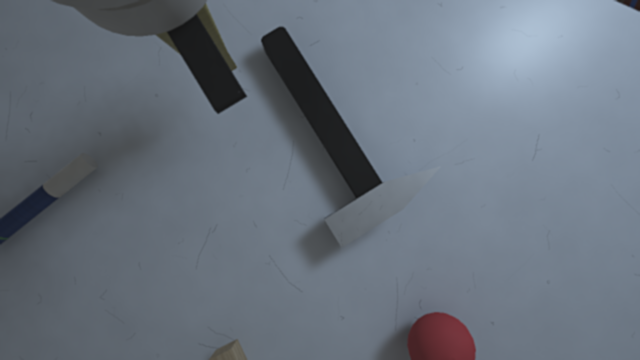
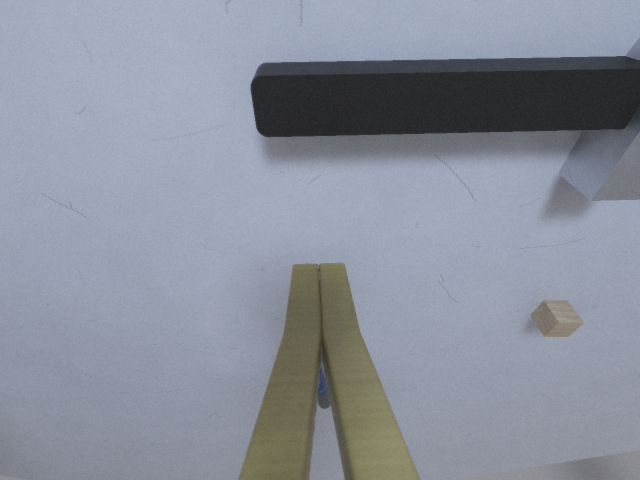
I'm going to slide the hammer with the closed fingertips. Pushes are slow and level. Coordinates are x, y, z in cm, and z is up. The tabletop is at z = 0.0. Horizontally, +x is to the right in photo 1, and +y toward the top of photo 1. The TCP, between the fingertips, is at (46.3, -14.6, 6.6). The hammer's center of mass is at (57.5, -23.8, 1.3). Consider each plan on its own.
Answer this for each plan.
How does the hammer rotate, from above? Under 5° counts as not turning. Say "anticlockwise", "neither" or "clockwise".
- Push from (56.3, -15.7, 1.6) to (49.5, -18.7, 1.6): anticlockwise
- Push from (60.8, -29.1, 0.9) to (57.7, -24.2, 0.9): neither
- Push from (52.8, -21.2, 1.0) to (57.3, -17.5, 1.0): clockwise
